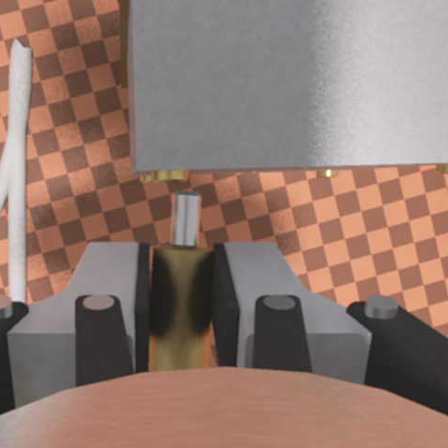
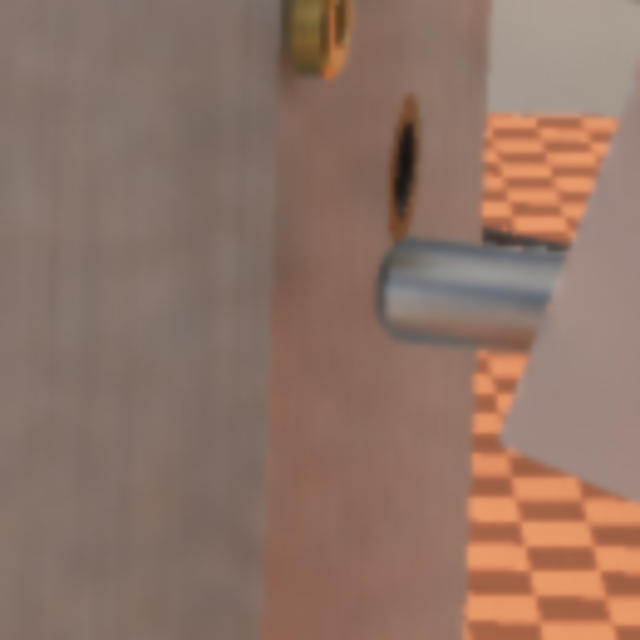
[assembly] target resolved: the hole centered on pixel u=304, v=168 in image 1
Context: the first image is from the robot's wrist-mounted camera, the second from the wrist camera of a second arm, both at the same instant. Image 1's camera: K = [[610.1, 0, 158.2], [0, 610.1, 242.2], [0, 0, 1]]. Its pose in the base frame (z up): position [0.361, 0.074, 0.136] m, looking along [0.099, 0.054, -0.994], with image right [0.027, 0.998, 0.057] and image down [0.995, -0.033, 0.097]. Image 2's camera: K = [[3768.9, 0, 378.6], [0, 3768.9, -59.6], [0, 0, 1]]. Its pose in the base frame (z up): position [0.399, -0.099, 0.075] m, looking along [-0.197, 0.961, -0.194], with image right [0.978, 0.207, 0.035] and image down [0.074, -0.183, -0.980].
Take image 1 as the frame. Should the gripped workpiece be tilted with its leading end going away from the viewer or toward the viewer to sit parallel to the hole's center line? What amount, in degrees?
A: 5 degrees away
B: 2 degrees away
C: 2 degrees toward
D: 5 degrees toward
C
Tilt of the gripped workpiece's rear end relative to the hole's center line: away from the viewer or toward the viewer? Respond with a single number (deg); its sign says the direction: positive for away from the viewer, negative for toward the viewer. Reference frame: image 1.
-2
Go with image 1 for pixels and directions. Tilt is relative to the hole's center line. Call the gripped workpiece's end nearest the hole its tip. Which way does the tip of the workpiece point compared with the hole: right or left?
Right
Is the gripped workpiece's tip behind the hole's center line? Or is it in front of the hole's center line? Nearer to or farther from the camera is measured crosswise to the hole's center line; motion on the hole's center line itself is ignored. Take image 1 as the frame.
In front
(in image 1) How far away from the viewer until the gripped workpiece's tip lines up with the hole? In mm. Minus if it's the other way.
+4
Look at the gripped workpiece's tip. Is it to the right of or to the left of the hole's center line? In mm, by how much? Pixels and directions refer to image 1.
Left, 22 mm
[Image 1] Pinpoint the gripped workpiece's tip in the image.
[187, 191]
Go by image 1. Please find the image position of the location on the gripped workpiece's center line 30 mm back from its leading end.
[178, 344]
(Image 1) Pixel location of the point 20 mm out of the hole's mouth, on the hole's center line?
[305, 271]
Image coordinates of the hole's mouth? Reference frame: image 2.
[404, 170]
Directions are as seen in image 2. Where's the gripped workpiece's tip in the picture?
[386, 287]
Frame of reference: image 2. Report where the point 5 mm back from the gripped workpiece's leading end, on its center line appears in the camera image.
[479, 297]
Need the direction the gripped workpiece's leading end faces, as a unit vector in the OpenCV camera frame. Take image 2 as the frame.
[-0.96, -0.07, 0.28]
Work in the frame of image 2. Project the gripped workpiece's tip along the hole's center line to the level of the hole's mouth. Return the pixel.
[315, 281]
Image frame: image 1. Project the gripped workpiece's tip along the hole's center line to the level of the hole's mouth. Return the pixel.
[186, 171]
